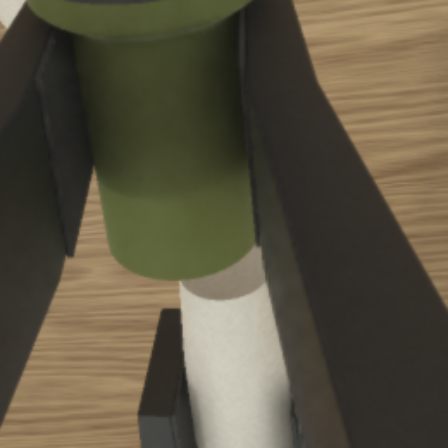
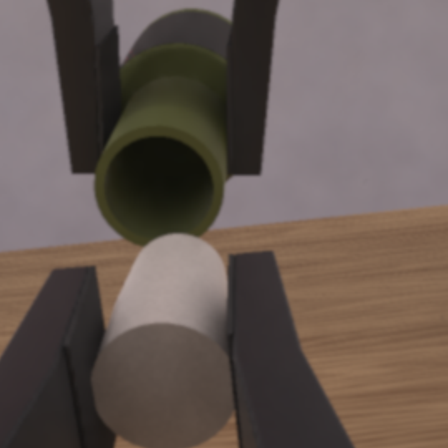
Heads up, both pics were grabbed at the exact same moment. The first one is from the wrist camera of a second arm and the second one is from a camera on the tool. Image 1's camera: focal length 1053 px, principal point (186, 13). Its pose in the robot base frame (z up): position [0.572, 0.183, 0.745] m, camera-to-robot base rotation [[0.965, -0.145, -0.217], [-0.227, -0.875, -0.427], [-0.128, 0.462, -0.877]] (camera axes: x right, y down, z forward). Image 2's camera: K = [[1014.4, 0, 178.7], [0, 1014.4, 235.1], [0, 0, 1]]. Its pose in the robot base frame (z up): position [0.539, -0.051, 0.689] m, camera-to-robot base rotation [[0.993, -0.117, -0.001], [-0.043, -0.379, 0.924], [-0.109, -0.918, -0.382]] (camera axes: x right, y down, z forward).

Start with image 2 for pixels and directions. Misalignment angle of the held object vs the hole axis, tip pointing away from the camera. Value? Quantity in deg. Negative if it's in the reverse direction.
0
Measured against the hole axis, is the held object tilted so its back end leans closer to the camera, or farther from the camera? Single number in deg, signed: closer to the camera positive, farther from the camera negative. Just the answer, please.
0
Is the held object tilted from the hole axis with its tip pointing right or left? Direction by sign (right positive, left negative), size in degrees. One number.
-1
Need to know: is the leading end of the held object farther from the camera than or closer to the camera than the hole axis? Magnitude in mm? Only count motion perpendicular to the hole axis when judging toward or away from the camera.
farther, 7.5 mm
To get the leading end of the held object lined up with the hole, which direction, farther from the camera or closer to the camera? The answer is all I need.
closer
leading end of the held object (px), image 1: (225, 268)
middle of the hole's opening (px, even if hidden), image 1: (184, 229)
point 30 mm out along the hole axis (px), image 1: (206, 396)
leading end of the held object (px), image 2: (179, 277)
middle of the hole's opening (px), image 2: (158, 189)
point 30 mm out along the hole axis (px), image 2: (136, 266)
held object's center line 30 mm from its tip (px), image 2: (165, 381)
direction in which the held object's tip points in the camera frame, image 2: [0.05, -0.37, 0.93]
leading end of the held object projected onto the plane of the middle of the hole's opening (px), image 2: (186, 241)
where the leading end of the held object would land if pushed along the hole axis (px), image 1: (216, 188)
